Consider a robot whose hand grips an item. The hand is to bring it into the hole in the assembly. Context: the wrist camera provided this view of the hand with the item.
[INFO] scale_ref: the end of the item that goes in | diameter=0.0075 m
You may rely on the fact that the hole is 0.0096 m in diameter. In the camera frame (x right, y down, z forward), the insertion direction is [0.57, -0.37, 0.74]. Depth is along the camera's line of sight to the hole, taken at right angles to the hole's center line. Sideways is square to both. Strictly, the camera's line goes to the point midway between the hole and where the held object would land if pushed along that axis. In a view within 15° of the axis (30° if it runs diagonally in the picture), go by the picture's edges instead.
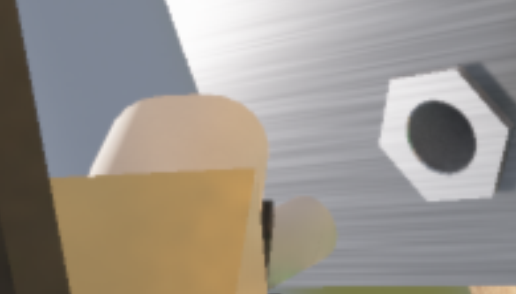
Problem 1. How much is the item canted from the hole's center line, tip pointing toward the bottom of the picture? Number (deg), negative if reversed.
6
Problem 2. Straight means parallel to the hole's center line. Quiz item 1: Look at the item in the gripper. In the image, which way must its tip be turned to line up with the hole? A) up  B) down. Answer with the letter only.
A
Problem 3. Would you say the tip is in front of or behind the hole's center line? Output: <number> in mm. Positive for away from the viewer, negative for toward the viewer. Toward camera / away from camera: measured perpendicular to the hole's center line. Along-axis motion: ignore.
4.5
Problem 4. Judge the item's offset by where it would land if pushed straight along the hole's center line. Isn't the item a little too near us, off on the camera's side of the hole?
No
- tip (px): (309,227)
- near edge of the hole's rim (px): (466,119)
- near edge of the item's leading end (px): (330,213)
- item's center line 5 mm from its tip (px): (280,242)
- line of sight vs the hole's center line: 37°
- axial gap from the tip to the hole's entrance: 22.9 mm
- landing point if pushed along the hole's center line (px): (414,150)
